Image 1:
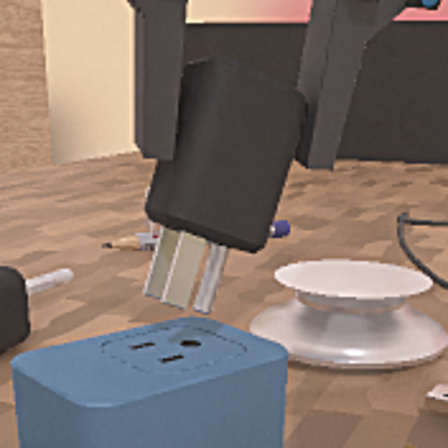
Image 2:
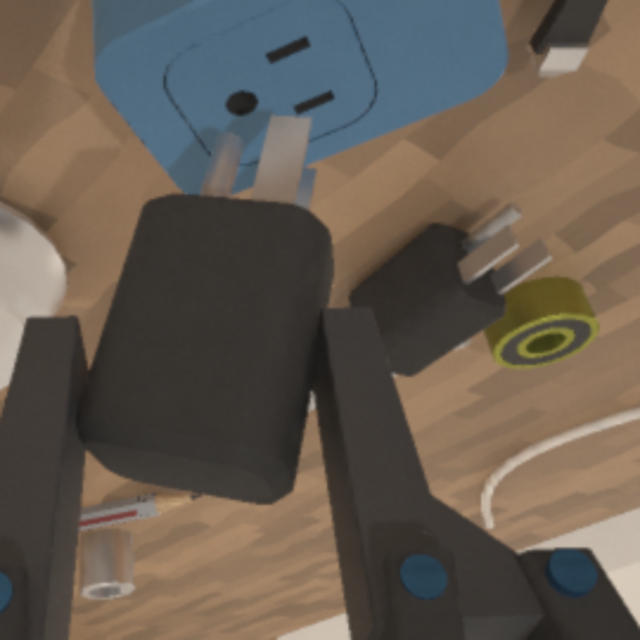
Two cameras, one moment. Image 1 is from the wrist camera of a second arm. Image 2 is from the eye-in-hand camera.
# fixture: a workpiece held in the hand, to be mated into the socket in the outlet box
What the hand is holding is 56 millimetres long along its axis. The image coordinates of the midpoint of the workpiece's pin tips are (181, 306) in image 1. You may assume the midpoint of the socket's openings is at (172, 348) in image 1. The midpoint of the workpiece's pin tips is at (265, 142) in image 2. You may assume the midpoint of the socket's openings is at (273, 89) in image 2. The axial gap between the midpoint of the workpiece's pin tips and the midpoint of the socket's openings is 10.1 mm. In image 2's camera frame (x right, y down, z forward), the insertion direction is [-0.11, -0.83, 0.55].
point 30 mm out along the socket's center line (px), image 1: (171, 228)
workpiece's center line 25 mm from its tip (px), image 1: (210, 209)
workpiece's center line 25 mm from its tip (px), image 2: (232, 272)
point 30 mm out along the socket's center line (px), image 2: (303, 226)
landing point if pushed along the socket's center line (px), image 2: (256, 100)
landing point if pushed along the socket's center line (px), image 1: (181, 345)
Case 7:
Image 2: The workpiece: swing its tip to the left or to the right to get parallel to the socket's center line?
left
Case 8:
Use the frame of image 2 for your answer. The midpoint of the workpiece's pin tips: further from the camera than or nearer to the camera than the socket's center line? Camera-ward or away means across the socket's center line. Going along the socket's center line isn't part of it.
further
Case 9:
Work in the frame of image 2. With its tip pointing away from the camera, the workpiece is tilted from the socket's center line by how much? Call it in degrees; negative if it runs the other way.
-4
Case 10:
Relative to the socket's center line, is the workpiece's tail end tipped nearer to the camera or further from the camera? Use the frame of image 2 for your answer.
further
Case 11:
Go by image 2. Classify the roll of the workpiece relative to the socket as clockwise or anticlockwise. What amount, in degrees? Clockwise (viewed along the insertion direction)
15 deg clockwise
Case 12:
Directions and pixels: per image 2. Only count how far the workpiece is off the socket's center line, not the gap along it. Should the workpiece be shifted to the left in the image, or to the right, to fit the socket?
It should be shifted to the right.
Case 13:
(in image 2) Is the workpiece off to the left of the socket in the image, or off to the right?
It's off to the left.
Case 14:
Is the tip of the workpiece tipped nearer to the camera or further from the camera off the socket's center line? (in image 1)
nearer
